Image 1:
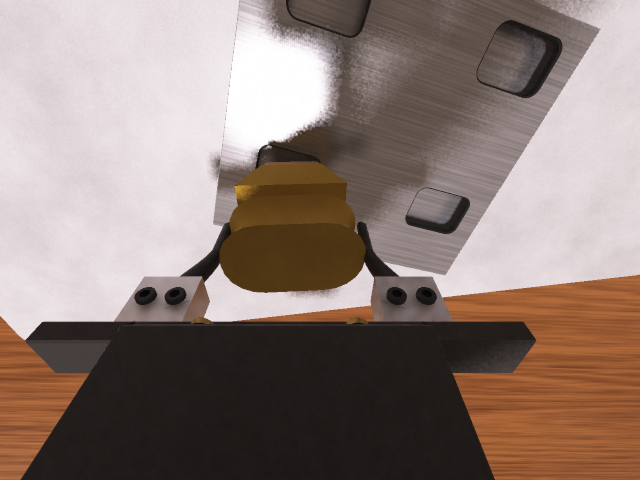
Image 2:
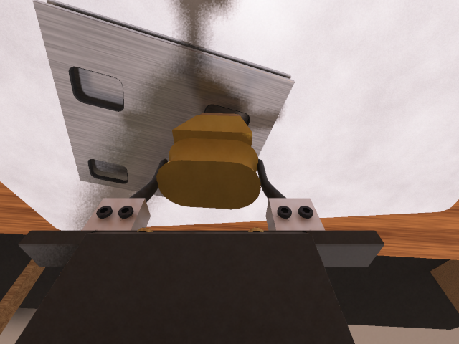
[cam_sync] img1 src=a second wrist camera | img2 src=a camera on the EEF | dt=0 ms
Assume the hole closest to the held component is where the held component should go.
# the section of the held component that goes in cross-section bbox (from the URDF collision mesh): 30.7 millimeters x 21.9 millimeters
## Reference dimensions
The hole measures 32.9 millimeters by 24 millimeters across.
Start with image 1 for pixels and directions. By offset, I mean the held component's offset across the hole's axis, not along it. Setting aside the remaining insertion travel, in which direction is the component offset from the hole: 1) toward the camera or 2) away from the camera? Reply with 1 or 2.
2
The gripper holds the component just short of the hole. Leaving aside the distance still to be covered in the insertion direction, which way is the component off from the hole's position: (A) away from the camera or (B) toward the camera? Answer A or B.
A
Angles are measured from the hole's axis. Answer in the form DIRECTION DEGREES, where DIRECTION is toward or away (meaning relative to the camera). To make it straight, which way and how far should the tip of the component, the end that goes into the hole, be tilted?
away 4
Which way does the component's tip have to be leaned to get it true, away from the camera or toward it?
Away
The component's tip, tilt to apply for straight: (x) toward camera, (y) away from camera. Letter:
y
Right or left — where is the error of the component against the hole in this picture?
Right
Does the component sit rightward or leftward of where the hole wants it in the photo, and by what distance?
Rightward, 3.4 mm
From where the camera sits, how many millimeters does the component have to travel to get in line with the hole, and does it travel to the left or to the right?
3.4 mm, to the left
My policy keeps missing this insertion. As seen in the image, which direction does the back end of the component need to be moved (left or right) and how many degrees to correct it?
Left, 3 degrees
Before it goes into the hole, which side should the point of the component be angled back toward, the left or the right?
It should be angled back toward the right.
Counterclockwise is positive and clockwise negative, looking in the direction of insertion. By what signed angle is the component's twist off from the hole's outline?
+16°
